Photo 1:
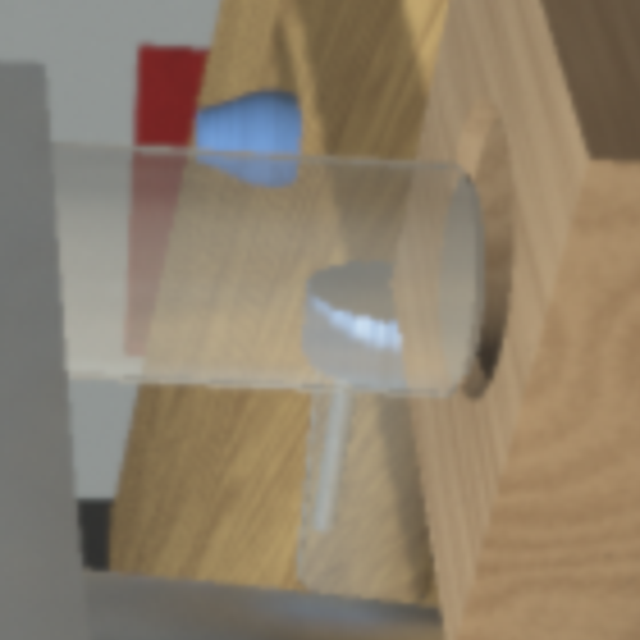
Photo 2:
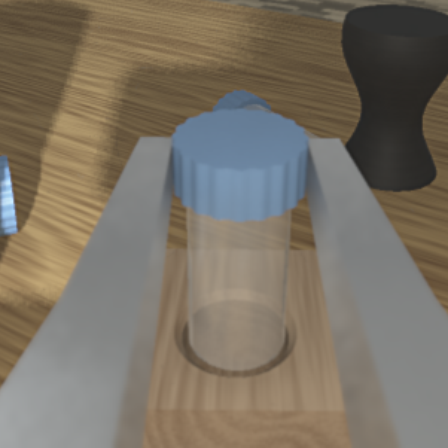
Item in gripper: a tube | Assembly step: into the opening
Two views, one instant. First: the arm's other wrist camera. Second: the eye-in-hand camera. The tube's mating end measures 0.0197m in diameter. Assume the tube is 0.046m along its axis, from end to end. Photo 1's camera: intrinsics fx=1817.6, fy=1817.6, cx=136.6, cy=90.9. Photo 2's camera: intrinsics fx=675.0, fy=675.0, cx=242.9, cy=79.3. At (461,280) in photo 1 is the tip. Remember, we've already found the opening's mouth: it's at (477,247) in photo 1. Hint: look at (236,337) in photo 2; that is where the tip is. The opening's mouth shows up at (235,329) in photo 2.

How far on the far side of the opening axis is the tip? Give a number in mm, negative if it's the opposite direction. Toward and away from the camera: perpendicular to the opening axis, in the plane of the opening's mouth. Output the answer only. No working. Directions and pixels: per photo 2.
-4.6
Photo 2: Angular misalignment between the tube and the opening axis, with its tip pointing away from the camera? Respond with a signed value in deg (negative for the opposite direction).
0.0
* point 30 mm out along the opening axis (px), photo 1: (132,228)
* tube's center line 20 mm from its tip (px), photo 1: (225,267)
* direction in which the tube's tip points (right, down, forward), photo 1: [1.00, 0.06, 0.03]
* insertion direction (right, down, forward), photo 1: [1.00, 0.06, 0.03]
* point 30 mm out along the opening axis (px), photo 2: (237,209)
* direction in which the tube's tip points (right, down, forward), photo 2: [-0.02, 0.93, 0.37]
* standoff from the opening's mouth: 2.1 mm
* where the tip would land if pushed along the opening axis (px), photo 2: (236,345)
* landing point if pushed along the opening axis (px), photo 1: (485,281)
